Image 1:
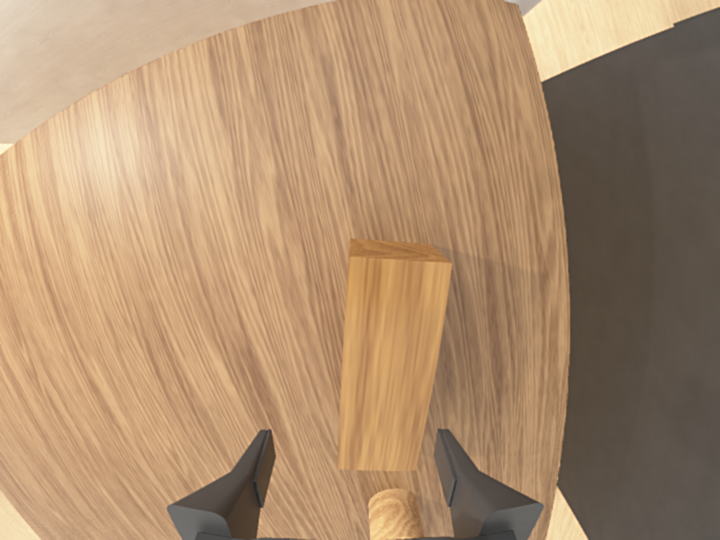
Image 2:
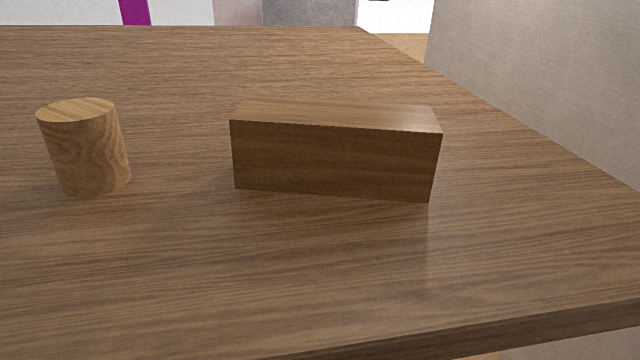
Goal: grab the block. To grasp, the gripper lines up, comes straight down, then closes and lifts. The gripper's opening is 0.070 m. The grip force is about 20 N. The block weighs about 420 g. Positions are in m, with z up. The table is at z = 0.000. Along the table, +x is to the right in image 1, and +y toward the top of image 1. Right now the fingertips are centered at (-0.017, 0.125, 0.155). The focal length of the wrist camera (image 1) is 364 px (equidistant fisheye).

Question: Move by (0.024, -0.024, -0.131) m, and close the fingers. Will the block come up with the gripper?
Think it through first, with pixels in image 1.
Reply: Open fingertips: (339, 355) and (428, 354)
Their height above the table: 0.024 m
Way in: clear.
The fingers overlap it by 0.041 m from their tips.
Width at the pads: 0.063 m
Once gripped, the pads press on it head-on.
Weight: about 420 g
Center of mass: (384, 360), 0.002 m horizontally from the middle of where it's gripped
The pads can hold that.
Answer: Yes.
